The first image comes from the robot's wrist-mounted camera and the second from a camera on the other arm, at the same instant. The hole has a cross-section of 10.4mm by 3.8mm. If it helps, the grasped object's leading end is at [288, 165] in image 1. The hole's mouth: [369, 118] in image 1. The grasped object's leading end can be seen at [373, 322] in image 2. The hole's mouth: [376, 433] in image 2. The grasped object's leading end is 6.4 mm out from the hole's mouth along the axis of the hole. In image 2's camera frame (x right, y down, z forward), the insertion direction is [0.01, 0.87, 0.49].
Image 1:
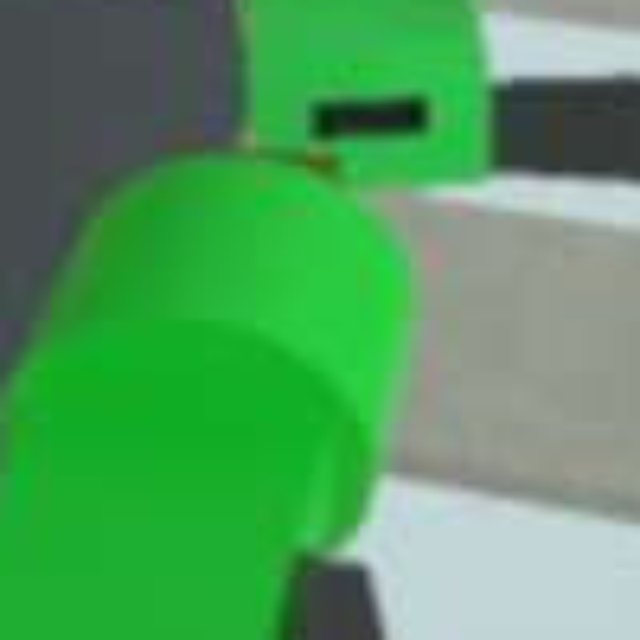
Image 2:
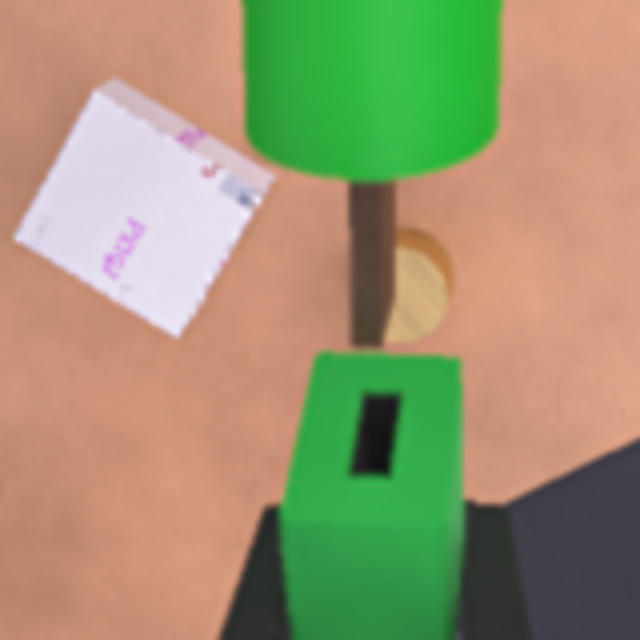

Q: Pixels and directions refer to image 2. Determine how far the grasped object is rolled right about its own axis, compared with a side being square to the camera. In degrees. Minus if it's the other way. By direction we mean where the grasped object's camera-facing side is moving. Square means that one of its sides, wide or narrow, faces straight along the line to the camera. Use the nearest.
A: -8.0

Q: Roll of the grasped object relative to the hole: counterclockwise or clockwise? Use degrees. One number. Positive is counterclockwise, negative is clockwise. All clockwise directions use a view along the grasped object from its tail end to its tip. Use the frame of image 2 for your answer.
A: -0.9

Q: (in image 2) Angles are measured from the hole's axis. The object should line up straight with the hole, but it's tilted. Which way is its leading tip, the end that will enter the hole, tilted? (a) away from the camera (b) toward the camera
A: b

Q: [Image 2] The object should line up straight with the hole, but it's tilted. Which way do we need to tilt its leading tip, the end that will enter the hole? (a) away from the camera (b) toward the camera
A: a

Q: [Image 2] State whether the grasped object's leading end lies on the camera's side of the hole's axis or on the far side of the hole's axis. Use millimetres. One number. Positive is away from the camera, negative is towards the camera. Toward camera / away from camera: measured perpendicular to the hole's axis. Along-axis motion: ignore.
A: +7.4

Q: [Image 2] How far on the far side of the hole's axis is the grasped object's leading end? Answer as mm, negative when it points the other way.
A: +7.4

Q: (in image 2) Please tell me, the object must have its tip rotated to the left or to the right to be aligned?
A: To the right.
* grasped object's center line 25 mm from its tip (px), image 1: [233, 319]
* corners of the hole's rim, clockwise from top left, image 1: [309, 102], [428, 96], [429, 134], [311, 140]
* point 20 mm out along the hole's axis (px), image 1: [387, 233]
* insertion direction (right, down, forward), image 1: [-0.02, -0.35, 0.94]
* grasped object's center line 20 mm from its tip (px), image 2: [373, 118]
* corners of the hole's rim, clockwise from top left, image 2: [362, 391], [403, 392], [391, 478], [347, 476]
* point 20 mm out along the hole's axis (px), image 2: [366, 255]
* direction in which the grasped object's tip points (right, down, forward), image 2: [-0.02, 0.95, 0.30]
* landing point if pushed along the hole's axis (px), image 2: [376, 375]
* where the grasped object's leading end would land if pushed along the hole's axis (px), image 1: [286, 131]

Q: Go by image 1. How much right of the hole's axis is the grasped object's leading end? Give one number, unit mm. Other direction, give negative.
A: -7.4

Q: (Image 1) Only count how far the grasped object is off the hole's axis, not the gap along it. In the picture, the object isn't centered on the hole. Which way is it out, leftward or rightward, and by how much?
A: Leftward, 7.4 mm

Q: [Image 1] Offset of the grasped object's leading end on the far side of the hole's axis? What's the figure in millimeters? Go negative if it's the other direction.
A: +0.3
